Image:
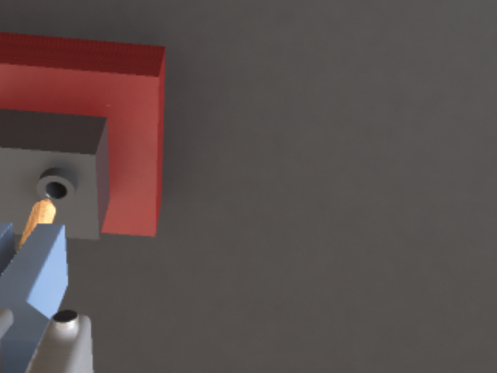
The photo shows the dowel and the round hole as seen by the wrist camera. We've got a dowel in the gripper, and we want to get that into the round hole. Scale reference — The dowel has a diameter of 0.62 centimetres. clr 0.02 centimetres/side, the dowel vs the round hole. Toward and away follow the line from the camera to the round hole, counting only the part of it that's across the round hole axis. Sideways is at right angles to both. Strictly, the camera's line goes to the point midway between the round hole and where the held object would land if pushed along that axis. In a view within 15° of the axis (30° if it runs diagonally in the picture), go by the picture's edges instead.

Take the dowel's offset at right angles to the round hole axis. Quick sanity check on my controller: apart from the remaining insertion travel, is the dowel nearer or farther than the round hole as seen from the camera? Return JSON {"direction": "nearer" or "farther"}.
{"direction": "nearer"}
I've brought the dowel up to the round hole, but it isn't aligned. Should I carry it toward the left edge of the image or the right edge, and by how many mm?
The right edge, 1 mm
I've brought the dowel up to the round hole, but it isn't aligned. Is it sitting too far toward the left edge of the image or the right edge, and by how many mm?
The left edge, 1 mm
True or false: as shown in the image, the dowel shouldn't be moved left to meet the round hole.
True
